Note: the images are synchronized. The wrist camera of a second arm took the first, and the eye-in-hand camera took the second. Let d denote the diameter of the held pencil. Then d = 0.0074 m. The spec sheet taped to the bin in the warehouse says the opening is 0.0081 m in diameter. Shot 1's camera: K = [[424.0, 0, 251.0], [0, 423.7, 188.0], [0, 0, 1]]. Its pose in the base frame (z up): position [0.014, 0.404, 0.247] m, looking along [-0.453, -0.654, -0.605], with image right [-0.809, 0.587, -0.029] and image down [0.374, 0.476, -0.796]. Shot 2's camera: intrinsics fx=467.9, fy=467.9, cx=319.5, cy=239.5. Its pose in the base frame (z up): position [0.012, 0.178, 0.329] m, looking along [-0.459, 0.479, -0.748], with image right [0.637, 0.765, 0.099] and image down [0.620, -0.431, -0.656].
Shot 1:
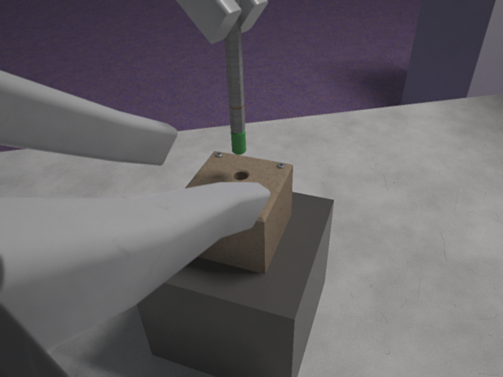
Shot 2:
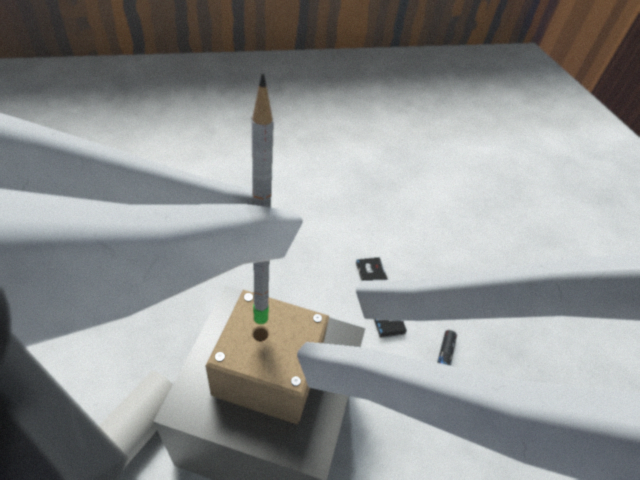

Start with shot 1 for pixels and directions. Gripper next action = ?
It's lined up and straight, so slide it straight in.
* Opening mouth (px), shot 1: (240, 174)
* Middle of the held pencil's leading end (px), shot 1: (239, 152)
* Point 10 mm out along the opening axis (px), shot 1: (239, 159)
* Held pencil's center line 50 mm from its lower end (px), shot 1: (233, 56)
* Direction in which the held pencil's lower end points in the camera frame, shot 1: [0.03, 0.80, 0.61]
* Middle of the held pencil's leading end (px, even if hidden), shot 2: (260, 319)
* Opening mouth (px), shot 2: (260, 334)
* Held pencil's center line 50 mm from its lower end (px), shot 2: (261, 254)
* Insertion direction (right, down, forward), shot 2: [-0.10, 0.66, 0.75]
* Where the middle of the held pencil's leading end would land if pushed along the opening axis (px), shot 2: (260, 334)
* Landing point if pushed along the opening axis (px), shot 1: (240, 174)
